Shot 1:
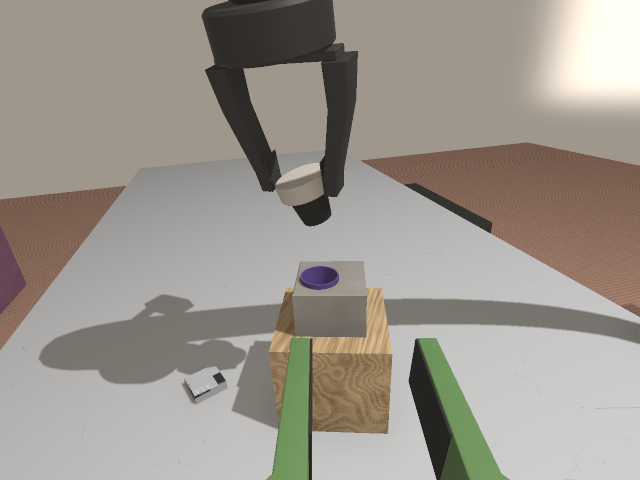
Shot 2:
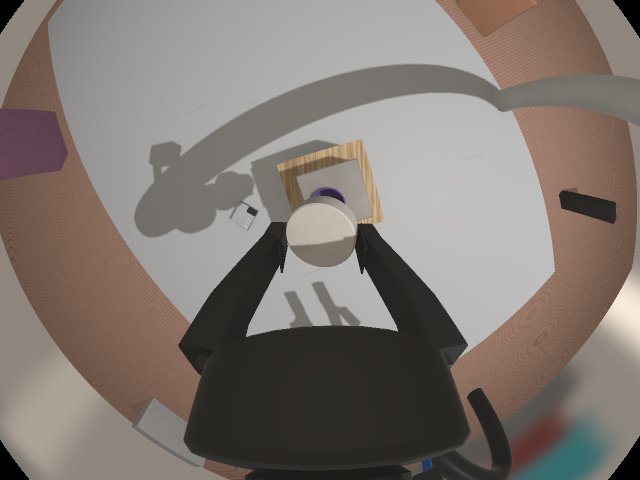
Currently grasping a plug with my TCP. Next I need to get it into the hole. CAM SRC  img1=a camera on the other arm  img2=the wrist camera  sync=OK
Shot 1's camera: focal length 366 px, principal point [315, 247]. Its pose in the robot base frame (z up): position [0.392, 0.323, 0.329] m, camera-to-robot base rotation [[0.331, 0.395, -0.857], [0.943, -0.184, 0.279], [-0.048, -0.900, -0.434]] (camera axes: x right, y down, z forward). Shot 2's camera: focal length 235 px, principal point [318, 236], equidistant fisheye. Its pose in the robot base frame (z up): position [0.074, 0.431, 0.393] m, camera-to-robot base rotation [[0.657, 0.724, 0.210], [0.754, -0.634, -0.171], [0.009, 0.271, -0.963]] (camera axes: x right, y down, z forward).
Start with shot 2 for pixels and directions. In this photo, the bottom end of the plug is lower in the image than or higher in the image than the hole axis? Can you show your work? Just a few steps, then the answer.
Leading end at [331, 212], hole at [328, 205]
Gap along the axis ≈ 57.4 mm
Pushed straight in, it lands at [328, 203]
Its miss has a component of 2.3 px up in the image
Scale that way ≈ 0.97 px/mm
Offset = 2.3 / 0.97 = 2.4 mm
Answer: higher
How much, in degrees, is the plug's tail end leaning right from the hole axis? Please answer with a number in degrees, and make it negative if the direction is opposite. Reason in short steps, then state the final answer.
Leading end at [331, 212]
30 mm back along its center line: [323, 229]
If it were straight, that would be at [334, 220]
The difference has a component of 10.9 px left
At about 1.51 px/mm, that's 10.9 / 1.51 = 7.2 mm
Its tail end leans asin(7.2 / 30) = 14° that way, so its leading end points right
Answer: -14
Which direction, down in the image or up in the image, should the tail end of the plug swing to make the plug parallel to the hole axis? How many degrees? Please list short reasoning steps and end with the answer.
Leading end at [331, 212]
30 mm back along its center line: [323, 229]
If it were straight, that would be at [334, 220]
The difference has a component of 9.9 px down in the image
At about 1.47 px/mm, that's 9.9 / 1.47 = 6.7 mm
Its tail end leans asin(6.7 / 30) = 13° that way, so its leading end points up in the image
Answer: 13 deg up
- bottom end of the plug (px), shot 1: [317, 217]
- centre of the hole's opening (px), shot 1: [319, 275]
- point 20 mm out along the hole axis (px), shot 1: [318, 256]
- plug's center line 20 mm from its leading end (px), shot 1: [309, 198]
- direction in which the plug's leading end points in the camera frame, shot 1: [0.35, 0.78, 0.51]
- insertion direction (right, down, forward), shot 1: [0.05, 0.90, 0.43]
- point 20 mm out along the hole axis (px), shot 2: [329, 208]
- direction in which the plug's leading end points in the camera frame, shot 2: [0.23, -0.47, 0.85]
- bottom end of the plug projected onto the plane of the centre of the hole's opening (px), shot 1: [320, 274]
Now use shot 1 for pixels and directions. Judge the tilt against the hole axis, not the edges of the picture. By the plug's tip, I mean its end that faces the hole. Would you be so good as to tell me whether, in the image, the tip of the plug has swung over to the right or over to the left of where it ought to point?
It has swung 18° over to the right.
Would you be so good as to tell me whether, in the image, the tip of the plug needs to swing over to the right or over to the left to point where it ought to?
It needs to swing 18° over to the left.
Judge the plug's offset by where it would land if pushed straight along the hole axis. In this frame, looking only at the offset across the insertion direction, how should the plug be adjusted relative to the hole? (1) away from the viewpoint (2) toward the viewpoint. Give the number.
2
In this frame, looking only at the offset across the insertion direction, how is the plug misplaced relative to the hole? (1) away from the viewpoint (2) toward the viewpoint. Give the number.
1
